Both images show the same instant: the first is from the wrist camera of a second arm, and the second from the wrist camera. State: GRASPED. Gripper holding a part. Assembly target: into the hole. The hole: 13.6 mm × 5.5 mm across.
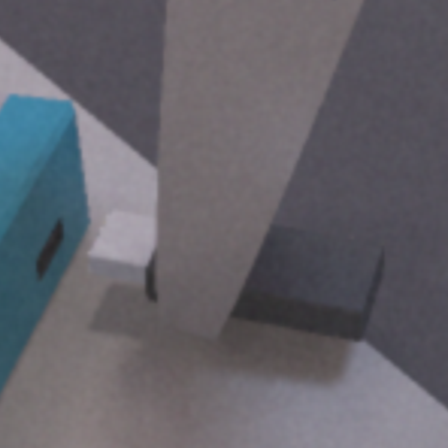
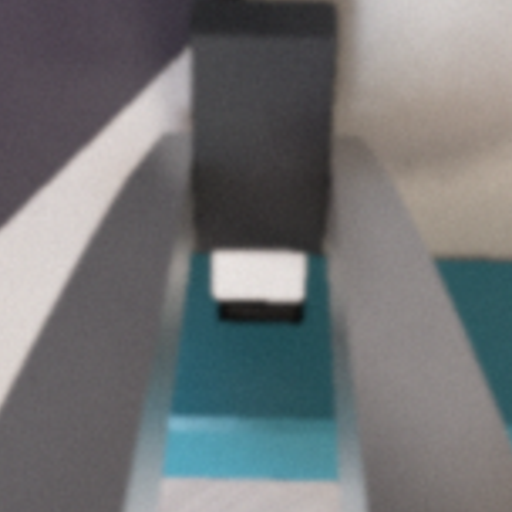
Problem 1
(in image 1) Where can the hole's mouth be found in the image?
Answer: (50, 249)
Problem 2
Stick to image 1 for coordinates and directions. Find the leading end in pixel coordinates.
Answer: (100, 241)
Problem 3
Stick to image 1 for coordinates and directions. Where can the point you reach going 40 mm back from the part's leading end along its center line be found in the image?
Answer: (321, 282)
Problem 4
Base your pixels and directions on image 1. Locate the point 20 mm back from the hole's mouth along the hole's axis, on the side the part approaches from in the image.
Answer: (155, 264)
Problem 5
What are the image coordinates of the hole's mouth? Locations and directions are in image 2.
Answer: (261, 307)
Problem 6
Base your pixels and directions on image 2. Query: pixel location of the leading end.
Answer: (259, 285)
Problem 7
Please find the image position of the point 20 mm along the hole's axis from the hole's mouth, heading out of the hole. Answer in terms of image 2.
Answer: (262, 221)
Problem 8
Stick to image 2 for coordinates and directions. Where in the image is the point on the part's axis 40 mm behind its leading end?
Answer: (263, 73)
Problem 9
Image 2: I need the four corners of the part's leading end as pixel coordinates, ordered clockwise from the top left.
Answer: (216, 270), (302, 272), (303, 301), (214, 299)
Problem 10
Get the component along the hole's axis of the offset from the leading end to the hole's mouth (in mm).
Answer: 9.9 mm
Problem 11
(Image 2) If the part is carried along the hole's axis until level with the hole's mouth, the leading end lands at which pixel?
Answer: (258, 326)
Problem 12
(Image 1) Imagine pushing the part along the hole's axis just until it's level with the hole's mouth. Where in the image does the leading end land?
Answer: (48, 234)
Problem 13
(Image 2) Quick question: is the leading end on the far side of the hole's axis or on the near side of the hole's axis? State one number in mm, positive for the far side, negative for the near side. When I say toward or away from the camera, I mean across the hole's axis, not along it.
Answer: -3.2
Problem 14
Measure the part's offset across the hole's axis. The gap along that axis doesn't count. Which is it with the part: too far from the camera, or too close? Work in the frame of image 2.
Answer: Too close to the camera, 3.2 mm.
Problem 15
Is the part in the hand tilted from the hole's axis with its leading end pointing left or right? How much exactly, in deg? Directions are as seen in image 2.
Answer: 0.0°
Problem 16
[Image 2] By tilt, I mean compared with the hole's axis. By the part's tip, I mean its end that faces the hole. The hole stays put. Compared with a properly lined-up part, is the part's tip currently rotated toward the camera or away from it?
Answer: The tip is rotated 3.2° toward the camera.
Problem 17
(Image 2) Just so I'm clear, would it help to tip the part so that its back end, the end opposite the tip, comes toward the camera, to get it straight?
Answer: Yes
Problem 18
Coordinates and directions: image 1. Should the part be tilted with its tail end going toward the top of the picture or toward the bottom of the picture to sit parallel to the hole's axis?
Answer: Up
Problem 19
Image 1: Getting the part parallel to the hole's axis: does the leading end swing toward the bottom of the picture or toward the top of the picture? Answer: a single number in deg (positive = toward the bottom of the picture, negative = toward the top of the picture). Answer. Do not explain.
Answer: 2.4
